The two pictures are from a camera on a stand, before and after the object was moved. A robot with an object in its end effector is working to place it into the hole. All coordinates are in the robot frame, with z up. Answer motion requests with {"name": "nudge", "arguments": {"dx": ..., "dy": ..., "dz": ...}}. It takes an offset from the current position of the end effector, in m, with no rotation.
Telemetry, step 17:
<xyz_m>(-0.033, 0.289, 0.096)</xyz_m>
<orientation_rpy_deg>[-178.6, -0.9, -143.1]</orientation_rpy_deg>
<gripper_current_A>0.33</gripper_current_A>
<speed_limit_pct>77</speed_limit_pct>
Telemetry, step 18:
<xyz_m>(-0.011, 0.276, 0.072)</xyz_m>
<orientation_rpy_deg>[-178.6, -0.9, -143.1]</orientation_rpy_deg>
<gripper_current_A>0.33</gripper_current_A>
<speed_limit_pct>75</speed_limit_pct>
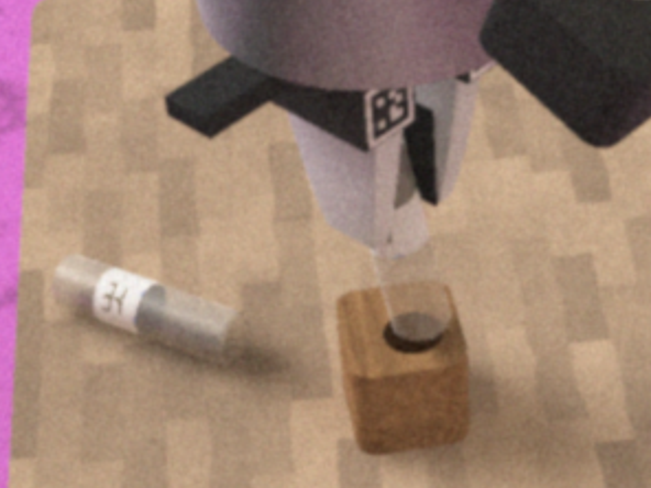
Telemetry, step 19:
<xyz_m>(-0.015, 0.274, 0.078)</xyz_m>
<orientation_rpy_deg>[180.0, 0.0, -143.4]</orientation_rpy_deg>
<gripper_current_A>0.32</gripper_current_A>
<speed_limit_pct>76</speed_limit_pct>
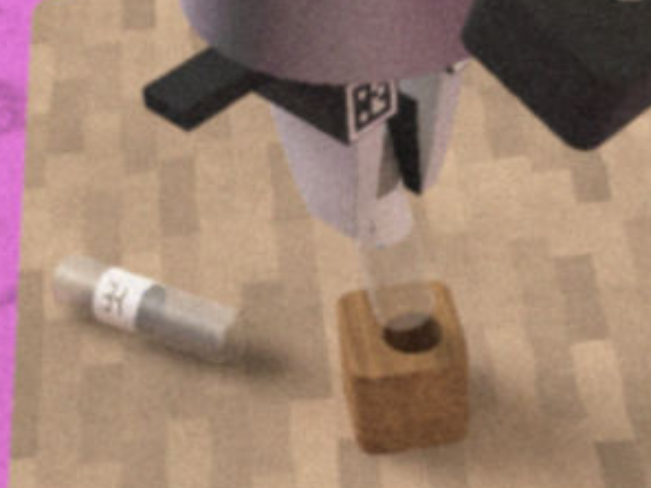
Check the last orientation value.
[180.0, 0.0, -143.4]
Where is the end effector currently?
(-0.015, 0.274, 0.078)
